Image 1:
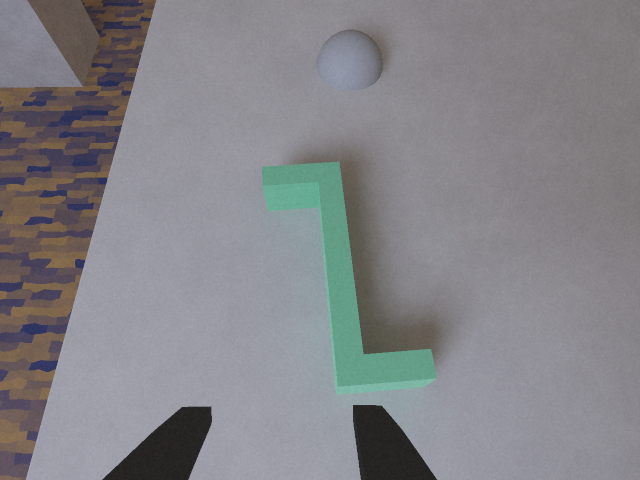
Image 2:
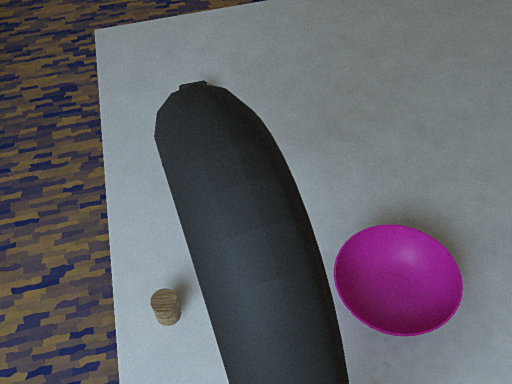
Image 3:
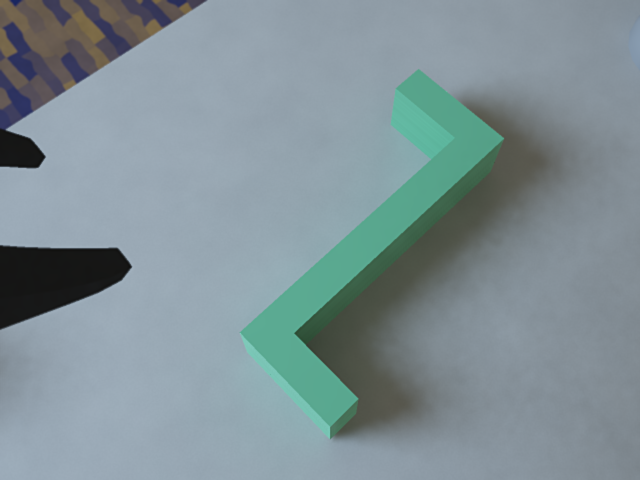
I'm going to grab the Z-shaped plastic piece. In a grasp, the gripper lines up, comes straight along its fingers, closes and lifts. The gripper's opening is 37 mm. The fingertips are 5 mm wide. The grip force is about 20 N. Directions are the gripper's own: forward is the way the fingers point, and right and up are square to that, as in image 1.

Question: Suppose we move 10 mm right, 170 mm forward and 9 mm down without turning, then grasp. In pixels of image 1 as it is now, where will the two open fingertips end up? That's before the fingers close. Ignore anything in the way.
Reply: (292, 286) and (348, 286)

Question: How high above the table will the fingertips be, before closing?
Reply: 17 mm

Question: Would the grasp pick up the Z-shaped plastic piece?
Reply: No

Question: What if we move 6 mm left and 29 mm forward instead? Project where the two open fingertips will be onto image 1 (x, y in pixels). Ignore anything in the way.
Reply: (214, 366) and (327, 365)

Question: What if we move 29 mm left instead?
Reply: (100, 414) and (242, 413)

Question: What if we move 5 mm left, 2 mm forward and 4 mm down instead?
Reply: (196, 422) and (335, 421)
